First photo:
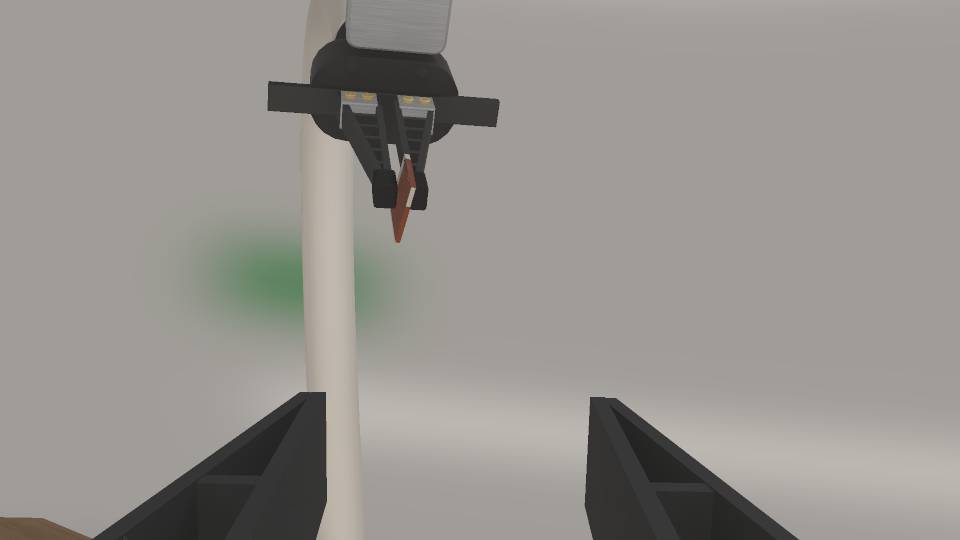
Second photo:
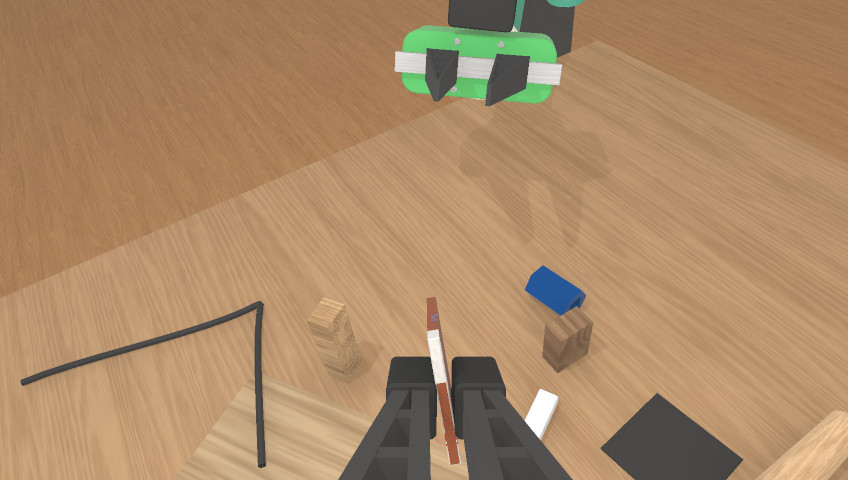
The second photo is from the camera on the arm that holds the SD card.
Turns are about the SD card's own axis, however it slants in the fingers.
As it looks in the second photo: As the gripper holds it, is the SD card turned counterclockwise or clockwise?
Counterclockwise
